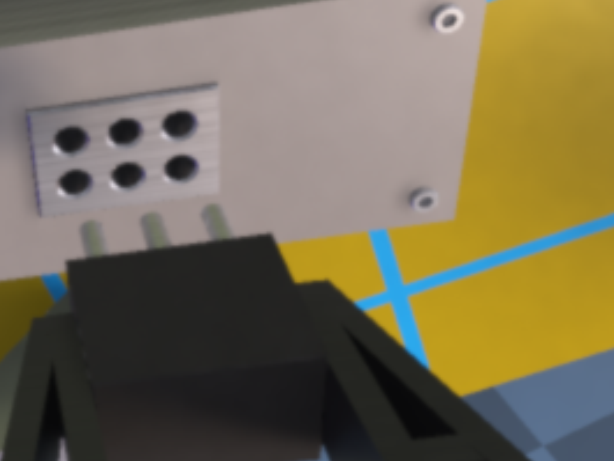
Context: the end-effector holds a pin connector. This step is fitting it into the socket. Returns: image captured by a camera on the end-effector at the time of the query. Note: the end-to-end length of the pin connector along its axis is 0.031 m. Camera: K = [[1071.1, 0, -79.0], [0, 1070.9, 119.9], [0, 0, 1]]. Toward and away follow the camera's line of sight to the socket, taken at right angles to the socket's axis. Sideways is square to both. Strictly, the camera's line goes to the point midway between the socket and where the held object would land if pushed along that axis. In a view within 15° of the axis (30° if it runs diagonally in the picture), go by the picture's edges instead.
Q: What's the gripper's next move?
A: It's lined up and straight, so push it straight in.

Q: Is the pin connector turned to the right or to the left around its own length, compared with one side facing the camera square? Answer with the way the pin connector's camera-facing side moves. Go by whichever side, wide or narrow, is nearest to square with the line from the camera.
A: Right

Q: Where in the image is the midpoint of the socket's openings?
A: (126, 155)

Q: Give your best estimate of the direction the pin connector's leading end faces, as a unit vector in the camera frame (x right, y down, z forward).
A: [-0.02, -0.54, 0.84]

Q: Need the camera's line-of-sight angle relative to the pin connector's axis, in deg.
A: 42 deg

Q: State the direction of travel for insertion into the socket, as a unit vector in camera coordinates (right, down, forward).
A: [-0.02, -0.55, 0.84]

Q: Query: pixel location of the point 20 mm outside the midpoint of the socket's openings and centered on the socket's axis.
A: (153, 241)

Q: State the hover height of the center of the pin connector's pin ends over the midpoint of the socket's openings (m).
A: 0.021 m

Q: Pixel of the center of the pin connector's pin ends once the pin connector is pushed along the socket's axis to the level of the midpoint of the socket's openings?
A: (124, 155)
